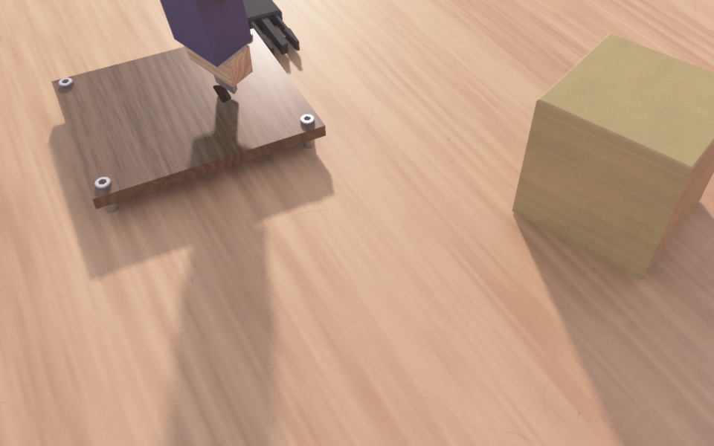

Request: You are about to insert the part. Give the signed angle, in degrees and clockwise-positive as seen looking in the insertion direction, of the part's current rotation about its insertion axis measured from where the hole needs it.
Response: -21.7°
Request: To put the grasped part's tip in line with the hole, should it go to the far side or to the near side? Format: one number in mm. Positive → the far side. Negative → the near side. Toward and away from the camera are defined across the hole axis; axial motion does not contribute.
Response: -0.5
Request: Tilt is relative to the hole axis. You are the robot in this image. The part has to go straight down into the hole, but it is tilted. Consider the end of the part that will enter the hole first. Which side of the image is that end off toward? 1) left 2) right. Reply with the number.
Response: 2
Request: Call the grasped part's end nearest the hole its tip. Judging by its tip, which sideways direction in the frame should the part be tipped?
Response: Left
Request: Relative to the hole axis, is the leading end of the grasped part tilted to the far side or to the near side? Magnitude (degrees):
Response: Far side, 9.4 deg
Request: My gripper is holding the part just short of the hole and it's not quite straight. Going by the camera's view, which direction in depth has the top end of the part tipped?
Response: Toward the camera
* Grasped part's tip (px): [227, 86]
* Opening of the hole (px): [222, 92]
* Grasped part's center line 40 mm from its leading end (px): [204, 12]
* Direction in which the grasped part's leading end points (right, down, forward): [0.07, 0.54, 0.84]
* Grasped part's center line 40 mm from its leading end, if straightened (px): [213, 1]
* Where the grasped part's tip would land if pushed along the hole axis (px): [228, 91]
